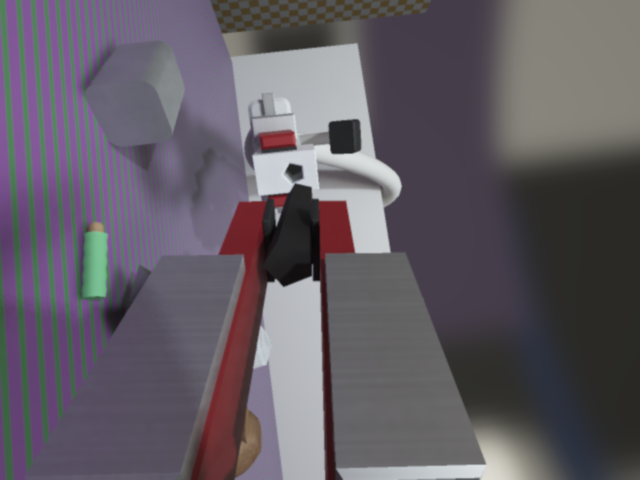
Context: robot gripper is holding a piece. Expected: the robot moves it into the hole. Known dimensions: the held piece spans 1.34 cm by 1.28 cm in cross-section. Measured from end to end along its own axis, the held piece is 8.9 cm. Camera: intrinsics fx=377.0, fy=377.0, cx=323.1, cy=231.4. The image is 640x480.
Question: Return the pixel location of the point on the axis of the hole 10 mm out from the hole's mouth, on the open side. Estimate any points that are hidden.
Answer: (293, 176)
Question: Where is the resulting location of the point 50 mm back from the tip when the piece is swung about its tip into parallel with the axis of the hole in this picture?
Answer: (301, 227)
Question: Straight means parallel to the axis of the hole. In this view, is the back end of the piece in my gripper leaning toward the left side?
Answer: Yes
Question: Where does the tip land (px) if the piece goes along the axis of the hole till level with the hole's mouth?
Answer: (300, 172)
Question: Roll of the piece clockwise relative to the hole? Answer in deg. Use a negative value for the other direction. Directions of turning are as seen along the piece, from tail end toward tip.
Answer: 1
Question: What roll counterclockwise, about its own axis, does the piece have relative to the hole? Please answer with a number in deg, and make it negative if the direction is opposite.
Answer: -1
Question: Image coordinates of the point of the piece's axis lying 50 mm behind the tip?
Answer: (296, 223)
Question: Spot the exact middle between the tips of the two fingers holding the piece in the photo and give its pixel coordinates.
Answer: (294, 228)
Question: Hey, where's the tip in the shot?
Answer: (300, 196)
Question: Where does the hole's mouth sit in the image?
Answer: (293, 173)
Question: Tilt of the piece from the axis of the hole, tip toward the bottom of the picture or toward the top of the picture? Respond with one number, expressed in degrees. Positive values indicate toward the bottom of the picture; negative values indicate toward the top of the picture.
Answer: 2
